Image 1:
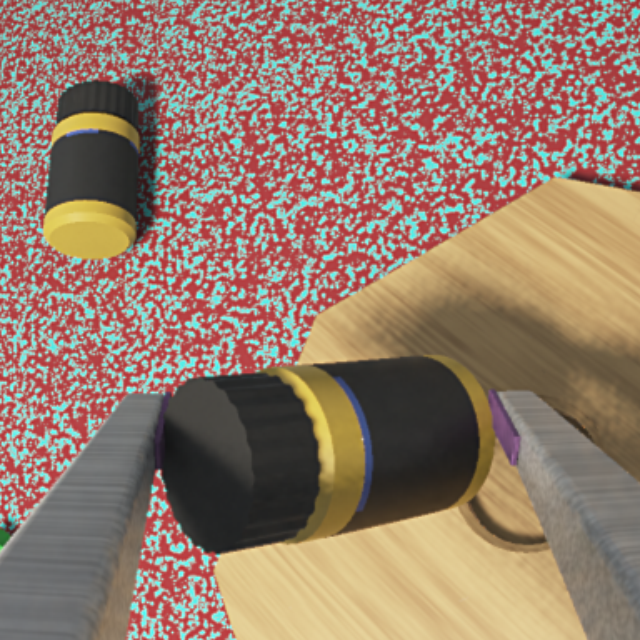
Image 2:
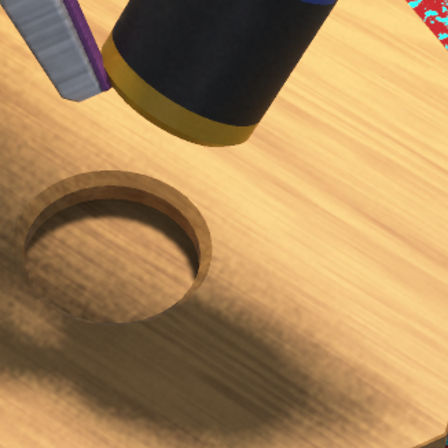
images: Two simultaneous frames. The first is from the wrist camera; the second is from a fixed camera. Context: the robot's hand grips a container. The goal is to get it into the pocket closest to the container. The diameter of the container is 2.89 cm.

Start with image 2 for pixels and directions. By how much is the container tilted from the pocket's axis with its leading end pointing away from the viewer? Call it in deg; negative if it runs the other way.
-22

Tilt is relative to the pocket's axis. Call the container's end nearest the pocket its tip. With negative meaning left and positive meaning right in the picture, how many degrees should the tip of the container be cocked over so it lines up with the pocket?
26°

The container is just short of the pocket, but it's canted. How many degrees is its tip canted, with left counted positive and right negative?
+26°
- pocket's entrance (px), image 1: (529, 472)
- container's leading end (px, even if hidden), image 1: (443, 431)
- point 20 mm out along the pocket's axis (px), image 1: (510, 454)
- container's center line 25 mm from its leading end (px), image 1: (340, 447)
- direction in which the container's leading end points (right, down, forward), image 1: [0.82, 0.00, 0.57]
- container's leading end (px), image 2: (170, 100)
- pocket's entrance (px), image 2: (112, 245)
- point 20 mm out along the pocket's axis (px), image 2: (115, 172)
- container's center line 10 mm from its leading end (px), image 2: (200, 52)
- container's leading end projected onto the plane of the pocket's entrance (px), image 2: (161, 248)
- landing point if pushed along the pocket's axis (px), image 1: (491, 471)
